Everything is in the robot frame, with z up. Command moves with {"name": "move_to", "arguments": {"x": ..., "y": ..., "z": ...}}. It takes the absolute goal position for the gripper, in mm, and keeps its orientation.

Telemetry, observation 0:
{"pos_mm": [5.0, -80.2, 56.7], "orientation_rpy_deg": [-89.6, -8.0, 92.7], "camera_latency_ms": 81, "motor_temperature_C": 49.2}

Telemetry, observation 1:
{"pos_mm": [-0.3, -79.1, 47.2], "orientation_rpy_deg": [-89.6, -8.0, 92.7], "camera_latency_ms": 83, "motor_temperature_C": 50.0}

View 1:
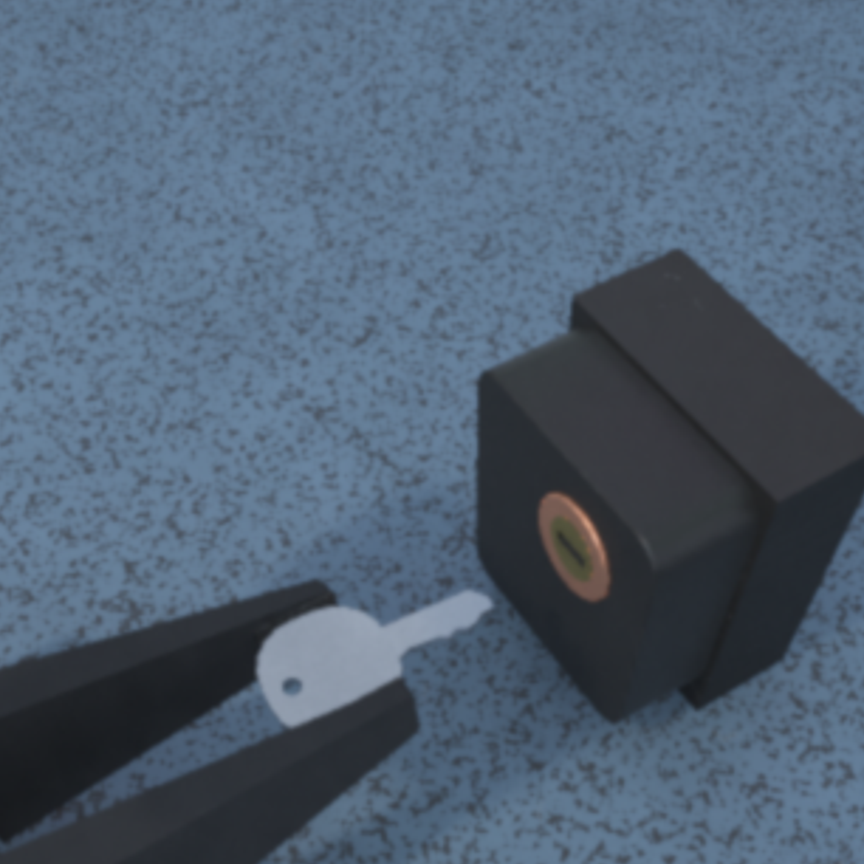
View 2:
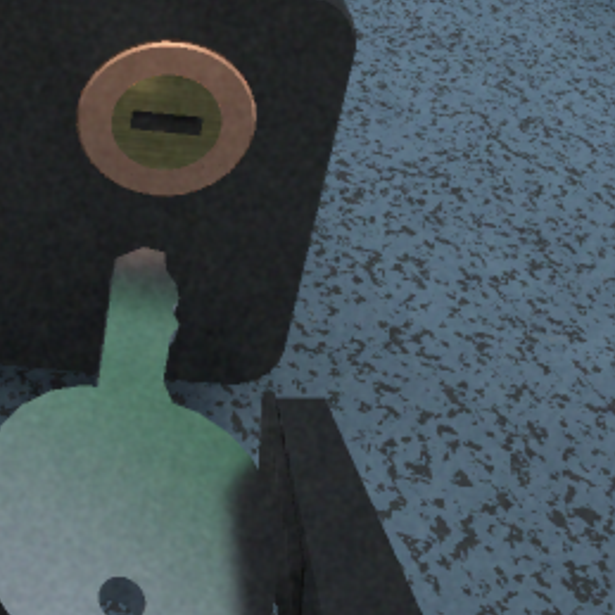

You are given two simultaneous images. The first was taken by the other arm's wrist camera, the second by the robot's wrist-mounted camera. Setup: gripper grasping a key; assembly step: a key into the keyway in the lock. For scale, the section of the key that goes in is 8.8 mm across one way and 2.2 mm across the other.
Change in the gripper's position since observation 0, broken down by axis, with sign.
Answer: [-5.3, 1.1, -9.5]
